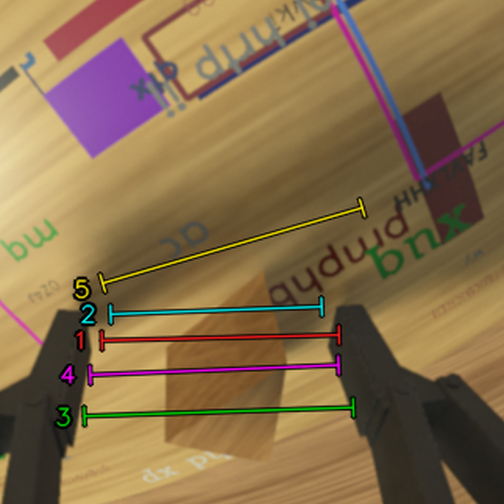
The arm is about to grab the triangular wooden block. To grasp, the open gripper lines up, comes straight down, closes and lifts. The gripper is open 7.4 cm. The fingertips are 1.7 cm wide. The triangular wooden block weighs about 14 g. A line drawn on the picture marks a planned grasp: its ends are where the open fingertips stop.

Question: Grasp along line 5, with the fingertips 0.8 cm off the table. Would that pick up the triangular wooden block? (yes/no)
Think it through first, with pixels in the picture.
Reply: Open fingertips: [102, 283] and [362, 207]
Way in: clear.
Between the pads: nothing. They close 0.7 cm to the side of it.
Answer: no
